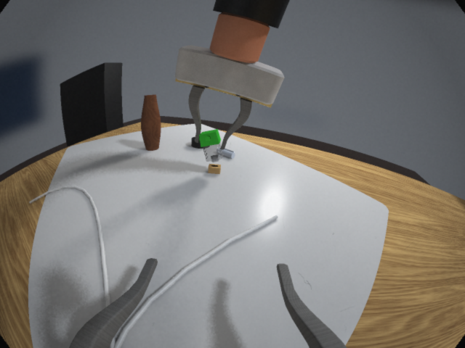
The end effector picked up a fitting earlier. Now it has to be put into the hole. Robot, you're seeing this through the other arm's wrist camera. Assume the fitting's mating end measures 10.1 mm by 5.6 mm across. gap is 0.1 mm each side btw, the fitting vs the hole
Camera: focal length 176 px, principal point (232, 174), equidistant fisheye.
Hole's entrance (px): (214, 165)
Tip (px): (215, 161)
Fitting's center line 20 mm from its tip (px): (212, 148)
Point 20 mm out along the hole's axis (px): (215, 153)
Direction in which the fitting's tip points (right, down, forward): [0.18, 0.88, 0.44]
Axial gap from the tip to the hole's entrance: 9.2 mm
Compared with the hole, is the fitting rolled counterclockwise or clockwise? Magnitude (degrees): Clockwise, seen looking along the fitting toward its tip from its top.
Can't tell exactly from this view: probably between 19.0 degrees clockwise and 46.0 degrees counterclockwise. I'd look again from closer, or from another side.
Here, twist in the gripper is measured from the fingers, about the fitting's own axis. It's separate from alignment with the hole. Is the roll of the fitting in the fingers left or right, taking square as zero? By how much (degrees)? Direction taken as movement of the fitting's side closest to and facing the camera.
Hard to tell from this view: somewhere between 31.0 degrees left and 34.0 degrees right. I'd look again from closer, or from another side.
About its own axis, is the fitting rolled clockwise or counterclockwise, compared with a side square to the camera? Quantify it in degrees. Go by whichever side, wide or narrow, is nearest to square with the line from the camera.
Hard to tell from this view: probably between 27.0 degrees clockwise and 38.0 degrees counterclockwise. I'd look again from closer, or from another side.
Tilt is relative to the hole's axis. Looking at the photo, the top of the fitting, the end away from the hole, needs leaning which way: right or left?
right
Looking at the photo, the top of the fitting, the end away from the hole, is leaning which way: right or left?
left
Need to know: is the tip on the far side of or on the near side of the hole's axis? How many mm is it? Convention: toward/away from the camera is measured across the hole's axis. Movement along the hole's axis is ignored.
Unclear from this view: somewhere between 8.0 mm to the near side and 6.0 mm to the far side. I'd look again from closer, or from another side.
